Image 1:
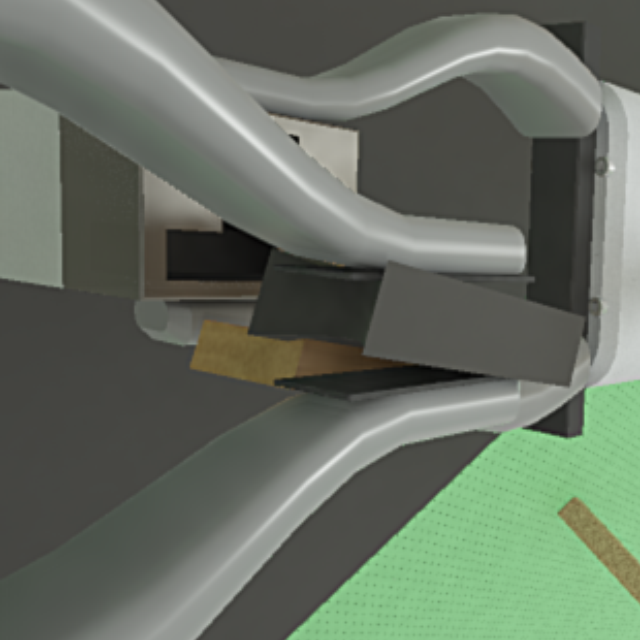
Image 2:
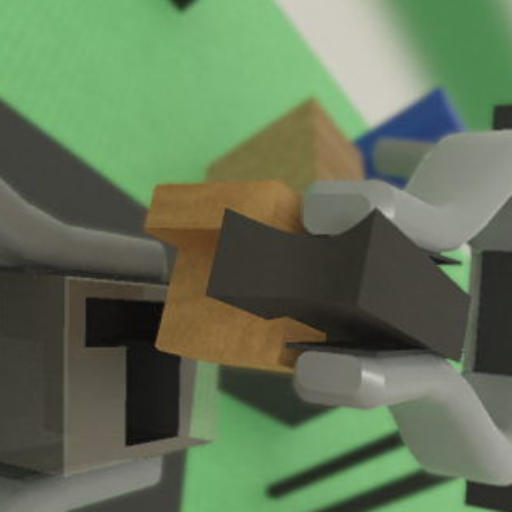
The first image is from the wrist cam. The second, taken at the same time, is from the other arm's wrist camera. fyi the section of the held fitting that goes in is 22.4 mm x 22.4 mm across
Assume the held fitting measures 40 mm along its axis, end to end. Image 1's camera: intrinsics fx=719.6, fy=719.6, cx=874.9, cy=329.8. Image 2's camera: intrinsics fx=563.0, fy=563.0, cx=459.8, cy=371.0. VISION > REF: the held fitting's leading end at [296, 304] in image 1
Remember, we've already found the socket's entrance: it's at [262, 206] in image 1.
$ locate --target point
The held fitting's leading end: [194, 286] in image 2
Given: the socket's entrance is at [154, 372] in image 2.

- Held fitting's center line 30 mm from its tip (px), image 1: [438, 325]
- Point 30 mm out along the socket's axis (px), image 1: [398, 216]
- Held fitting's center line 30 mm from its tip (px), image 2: [361, 296]
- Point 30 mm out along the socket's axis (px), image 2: [306, 393]
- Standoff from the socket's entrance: 8 mm
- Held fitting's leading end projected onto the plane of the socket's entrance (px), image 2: [155, 283]
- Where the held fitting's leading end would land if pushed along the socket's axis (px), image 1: [262, 299]

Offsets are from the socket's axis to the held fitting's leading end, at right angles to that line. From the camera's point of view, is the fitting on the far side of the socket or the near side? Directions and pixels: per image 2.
The near side

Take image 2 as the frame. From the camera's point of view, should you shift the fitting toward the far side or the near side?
The far side

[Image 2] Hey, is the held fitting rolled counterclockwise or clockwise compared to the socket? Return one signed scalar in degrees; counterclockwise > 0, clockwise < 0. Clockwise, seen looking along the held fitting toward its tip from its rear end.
-14

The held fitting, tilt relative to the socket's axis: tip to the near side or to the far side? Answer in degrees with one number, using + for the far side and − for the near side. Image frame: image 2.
0

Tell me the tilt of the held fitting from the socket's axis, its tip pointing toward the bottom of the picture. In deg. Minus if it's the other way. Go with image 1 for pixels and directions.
0
